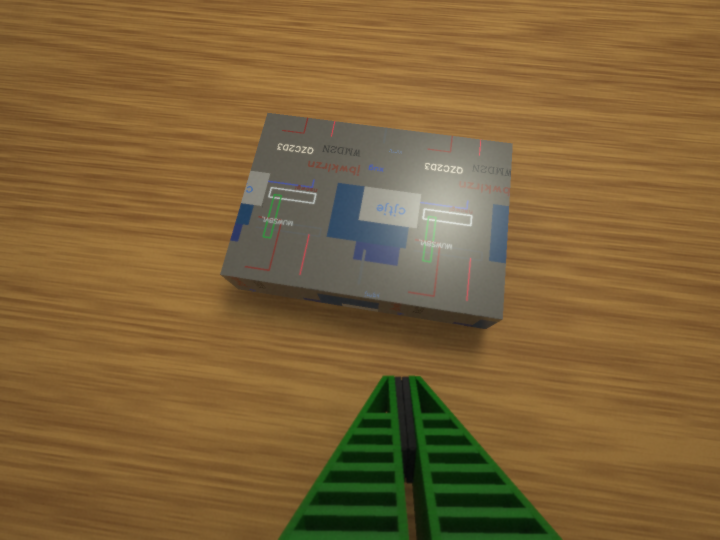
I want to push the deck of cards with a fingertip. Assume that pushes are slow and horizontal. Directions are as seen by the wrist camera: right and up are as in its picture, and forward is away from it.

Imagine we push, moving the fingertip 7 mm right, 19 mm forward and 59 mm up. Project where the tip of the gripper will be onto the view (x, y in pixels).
(414, 219)

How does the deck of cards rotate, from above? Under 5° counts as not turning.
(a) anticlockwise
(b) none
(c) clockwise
a

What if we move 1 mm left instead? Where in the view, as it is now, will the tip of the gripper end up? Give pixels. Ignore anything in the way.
(397, 393)

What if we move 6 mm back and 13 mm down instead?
(403, 441)

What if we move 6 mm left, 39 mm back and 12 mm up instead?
(391, 395)

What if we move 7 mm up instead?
(400, 371)

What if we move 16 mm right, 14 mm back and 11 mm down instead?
(459, 446)
